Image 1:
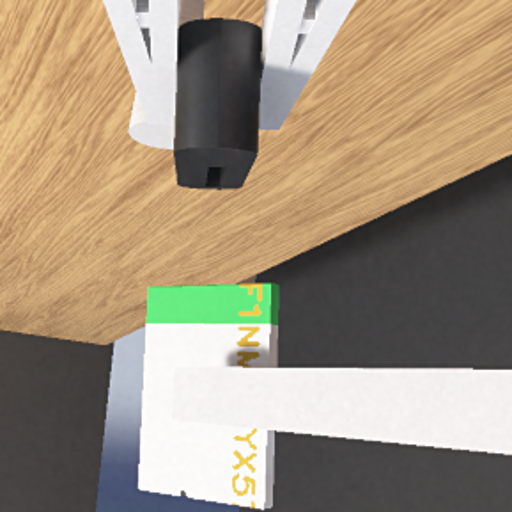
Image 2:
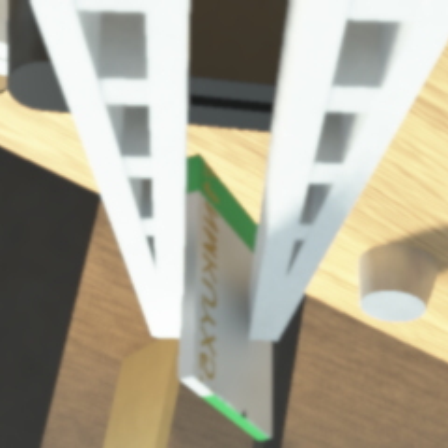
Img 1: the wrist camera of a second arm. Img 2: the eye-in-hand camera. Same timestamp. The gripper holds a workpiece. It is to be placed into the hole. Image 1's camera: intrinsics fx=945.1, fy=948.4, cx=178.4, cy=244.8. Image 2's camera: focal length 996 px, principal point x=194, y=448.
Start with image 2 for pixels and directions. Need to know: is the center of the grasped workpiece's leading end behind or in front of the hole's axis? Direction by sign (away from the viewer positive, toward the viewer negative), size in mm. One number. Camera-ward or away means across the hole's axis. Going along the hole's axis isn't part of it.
0.5

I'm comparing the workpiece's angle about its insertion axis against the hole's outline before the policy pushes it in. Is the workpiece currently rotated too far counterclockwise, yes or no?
No.

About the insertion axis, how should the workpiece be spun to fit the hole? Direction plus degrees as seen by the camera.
CCW 51°

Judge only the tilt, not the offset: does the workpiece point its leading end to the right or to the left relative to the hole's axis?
Right

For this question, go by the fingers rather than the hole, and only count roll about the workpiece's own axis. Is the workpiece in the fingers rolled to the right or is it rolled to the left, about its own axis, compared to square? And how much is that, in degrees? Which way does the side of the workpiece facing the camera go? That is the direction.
Left, 28°

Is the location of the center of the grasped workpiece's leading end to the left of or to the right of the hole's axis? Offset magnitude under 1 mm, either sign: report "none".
Right

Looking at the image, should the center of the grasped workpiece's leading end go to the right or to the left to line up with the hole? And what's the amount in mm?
Left, 1.8 mm

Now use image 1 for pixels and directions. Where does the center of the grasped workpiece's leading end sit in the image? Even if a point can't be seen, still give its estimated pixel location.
x=210, y=285

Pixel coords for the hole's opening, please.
x=214, y=177

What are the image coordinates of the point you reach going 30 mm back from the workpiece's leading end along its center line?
x=202, y=484

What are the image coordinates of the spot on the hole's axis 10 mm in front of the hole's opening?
x=212, y=243

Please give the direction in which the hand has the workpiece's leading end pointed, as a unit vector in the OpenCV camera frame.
[0.04, -0.99, 0.13]

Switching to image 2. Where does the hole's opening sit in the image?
x=212, y=102

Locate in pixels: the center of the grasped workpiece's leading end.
x=231, y=200

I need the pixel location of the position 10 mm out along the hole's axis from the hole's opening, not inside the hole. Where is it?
x=215, y=160

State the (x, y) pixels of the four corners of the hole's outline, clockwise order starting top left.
x=131, y=88, x=294, y=104, x=289, y=115, x=128, y=99

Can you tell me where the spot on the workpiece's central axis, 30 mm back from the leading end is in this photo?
x=228, y=397

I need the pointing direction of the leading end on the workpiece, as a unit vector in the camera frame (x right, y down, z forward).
[0.03, -0.94, 0.33]

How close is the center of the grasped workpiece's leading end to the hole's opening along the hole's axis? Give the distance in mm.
16.4 mm

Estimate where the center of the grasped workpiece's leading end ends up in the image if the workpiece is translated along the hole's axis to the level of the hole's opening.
x=224, y=103

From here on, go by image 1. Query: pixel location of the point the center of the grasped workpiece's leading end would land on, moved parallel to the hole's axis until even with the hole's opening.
x=214, y=179
